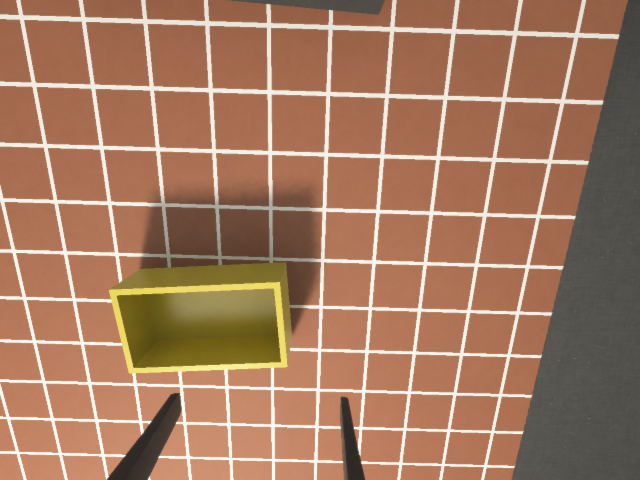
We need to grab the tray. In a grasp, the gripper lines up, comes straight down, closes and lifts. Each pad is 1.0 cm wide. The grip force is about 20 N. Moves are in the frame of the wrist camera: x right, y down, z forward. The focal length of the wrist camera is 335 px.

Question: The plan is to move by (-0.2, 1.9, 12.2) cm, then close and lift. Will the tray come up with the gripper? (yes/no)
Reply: no

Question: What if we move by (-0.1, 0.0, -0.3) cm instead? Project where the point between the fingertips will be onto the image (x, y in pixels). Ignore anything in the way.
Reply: (256, 406)

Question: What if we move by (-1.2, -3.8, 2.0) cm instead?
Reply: (242, 296)
